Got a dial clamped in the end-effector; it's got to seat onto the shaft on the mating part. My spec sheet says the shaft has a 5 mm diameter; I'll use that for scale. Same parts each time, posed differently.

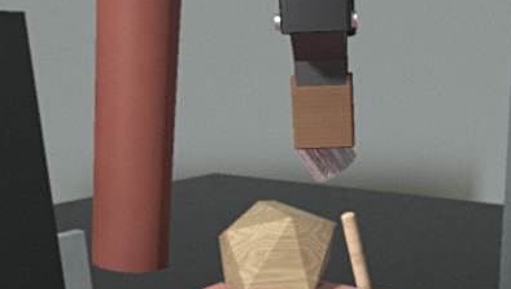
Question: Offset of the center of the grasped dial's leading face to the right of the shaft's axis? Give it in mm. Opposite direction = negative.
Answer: -0.3

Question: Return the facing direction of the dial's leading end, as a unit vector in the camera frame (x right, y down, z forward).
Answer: [0.53, 0.73, 0.43]

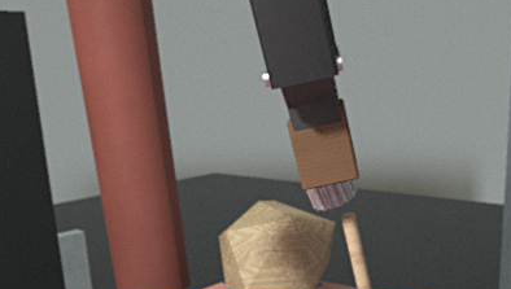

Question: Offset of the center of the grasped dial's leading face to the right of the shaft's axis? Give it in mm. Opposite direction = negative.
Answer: -3.2

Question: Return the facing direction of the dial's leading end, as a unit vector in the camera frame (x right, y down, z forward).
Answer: [0.34, 0.81, 0.47]
